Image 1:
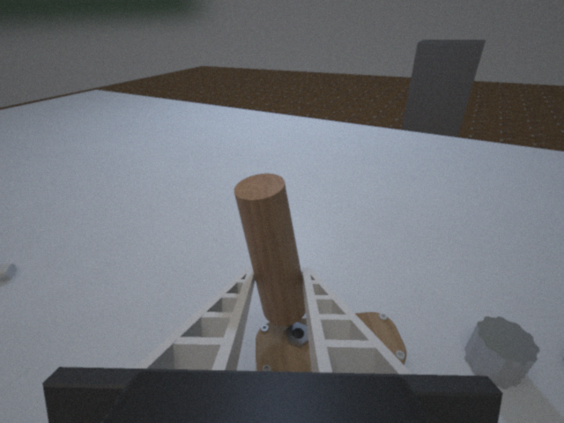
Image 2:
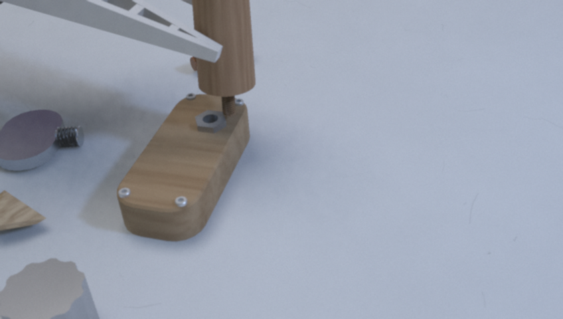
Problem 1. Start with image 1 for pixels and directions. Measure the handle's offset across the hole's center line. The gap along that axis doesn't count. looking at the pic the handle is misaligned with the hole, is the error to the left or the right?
to the left

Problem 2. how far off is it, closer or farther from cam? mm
farther, 6.7 mm

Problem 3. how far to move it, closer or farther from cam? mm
closer, 6.7 mm

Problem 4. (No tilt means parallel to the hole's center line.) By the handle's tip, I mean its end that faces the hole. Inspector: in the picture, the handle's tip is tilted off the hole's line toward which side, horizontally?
Right

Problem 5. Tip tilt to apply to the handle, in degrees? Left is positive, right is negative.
+6°

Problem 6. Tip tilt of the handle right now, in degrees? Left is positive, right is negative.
-6°
